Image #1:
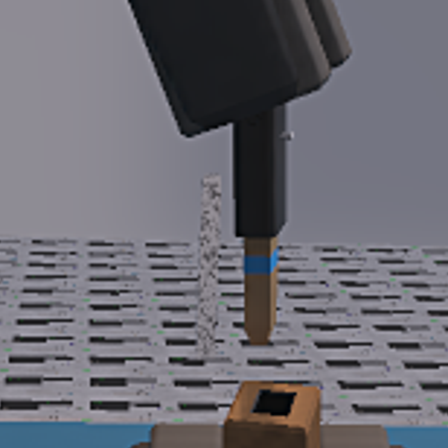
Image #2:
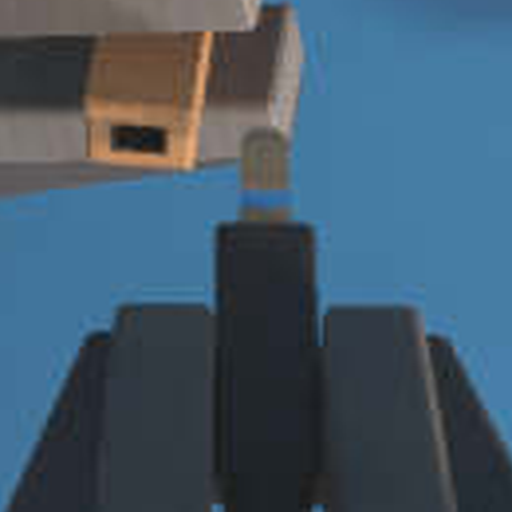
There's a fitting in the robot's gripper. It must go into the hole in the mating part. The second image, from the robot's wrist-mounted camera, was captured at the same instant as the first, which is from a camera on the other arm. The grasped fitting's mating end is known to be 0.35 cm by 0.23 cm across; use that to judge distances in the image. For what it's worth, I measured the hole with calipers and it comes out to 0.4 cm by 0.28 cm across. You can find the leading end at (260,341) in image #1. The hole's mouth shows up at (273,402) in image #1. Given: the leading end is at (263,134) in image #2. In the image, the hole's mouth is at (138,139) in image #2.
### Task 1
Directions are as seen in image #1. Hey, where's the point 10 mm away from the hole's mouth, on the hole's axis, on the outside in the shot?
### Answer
(276,287)
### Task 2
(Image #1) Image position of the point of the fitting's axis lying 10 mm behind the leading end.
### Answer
(260,229)
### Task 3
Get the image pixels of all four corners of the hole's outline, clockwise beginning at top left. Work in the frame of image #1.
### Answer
(261,390), (294,393), (286,415), (252,412)
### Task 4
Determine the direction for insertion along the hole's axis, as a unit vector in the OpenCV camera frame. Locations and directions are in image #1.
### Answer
[-0.02, 0.94, 0.33]
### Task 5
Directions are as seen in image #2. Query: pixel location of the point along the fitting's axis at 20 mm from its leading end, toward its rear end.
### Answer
(266,352)
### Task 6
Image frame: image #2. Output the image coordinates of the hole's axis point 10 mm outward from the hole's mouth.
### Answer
(120,243)
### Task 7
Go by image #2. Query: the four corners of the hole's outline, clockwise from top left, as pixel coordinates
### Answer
(111,124), (164,129), (165,153), (112,149)
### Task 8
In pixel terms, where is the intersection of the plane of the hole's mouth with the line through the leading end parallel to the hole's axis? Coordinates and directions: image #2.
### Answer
(264,125)
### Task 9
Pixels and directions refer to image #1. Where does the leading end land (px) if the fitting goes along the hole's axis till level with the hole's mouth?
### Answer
(260,351)
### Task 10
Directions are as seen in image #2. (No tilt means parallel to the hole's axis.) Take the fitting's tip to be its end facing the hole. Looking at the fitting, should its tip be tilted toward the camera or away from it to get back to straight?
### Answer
toward
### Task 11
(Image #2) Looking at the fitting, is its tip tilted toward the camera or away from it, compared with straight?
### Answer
away
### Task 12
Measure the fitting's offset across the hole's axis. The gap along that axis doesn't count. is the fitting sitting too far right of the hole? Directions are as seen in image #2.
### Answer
yes
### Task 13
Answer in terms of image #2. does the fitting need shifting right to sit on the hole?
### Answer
no
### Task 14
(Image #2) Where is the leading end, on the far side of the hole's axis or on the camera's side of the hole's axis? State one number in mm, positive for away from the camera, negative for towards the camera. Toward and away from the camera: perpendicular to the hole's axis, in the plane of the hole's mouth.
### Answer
-4
